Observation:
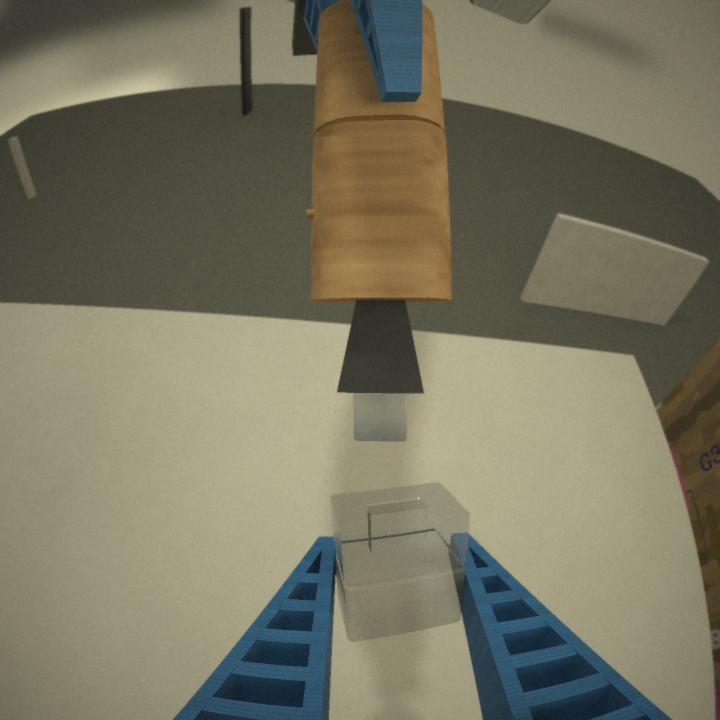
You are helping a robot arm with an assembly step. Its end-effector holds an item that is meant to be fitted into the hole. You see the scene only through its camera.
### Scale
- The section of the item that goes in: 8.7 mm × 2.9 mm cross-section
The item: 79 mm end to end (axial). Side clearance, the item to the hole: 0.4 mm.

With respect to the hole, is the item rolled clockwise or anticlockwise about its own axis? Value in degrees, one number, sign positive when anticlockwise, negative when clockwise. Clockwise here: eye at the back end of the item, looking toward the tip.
-16
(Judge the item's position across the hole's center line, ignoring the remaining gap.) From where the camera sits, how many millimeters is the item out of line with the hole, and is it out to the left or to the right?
3 mm, to the left
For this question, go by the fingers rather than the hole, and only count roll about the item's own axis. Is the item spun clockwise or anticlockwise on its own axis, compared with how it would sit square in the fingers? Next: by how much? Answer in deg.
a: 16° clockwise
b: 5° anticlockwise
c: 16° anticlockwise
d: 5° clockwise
a
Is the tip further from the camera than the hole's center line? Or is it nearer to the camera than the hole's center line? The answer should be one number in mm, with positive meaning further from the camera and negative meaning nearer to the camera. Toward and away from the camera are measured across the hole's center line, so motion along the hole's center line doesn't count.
+4
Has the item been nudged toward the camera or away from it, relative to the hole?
Away from it
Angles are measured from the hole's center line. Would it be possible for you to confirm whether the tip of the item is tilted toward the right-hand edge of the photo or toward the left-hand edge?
It is tilted toward the left-hand edge.
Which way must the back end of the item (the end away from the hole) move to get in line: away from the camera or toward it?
Toward it
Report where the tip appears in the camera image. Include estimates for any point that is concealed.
x=380, y=439
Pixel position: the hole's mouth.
x=396, y=506
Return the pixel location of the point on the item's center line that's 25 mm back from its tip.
x=381, y=286
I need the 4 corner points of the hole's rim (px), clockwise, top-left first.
x=366, y=504, x=420, y=497, x=427, y=506, x=371, y=514
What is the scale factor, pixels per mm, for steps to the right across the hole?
6.1
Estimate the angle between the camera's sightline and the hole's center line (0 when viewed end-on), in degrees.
63°
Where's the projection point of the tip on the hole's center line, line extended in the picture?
x=396, y=445
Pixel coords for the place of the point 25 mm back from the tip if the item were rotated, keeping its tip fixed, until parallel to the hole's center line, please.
x=376, y=286
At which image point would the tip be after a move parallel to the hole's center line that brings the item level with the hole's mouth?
x=381, y=496
